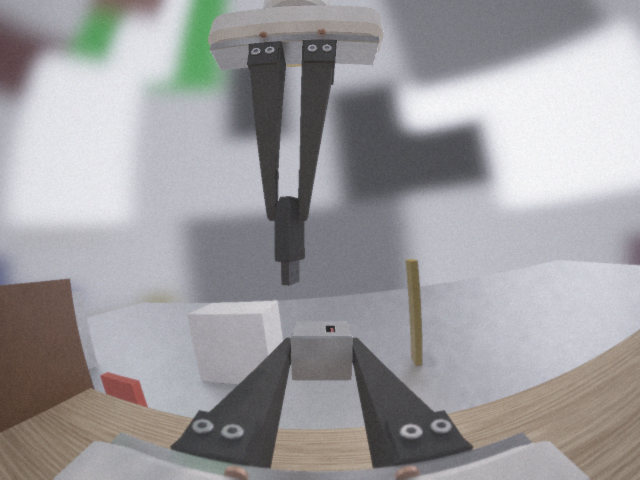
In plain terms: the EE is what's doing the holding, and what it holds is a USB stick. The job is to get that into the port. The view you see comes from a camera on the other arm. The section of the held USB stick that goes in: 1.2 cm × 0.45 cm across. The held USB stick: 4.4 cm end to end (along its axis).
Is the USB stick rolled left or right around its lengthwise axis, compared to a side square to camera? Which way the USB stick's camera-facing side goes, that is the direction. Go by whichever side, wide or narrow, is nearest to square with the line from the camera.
left
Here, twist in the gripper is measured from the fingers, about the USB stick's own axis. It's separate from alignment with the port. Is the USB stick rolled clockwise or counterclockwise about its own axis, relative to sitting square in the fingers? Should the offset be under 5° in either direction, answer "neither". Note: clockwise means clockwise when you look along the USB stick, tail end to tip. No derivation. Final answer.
clockwise
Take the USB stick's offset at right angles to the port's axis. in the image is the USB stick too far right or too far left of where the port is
too far left
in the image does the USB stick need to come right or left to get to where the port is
right
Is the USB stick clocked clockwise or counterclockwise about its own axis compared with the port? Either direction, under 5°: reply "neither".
clockwise
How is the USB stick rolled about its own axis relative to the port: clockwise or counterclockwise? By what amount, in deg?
clockwise, 21°
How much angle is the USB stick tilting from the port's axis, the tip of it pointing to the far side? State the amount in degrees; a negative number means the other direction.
3
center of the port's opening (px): [330, 329]
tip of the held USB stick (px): [290, 283]
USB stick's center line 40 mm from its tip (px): [290, 205]
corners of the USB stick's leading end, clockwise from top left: [281, 285], [292, 281], [299, 281], [289, 285]
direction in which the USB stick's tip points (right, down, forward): [0.00, 1.00, -0.01]
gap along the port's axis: 24 mm
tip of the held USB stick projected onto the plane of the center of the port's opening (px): [291, 328]
